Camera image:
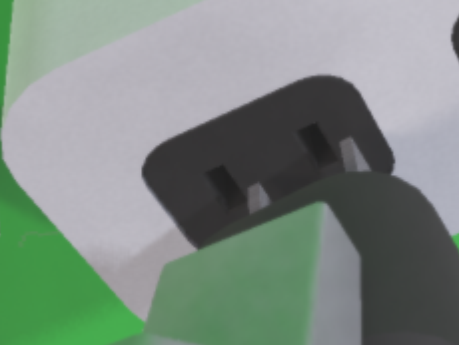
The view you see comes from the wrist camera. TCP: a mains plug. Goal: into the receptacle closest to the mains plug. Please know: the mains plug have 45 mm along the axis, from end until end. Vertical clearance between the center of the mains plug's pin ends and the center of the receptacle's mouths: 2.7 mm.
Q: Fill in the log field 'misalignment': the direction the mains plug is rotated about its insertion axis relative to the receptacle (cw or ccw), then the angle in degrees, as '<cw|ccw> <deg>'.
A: ccw 3

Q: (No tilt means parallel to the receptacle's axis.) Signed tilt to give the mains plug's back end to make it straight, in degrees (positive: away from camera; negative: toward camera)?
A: +12°

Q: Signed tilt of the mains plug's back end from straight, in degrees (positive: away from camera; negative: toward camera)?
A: -12°

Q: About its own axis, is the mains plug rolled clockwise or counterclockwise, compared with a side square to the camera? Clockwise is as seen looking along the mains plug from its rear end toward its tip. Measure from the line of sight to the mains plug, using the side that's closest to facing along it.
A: Counterclockwise

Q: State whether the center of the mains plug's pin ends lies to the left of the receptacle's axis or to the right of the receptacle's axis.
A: Right

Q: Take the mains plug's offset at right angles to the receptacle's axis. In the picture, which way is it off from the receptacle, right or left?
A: right

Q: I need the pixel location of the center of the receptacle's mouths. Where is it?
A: [271, 169]

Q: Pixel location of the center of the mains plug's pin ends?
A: [310, 178]

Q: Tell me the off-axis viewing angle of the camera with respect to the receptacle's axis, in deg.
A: 46 degrees

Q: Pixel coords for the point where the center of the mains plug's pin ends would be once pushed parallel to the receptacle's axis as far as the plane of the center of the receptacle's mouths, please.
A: [306, 163]

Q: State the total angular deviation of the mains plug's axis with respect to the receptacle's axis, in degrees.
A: 12 degrees
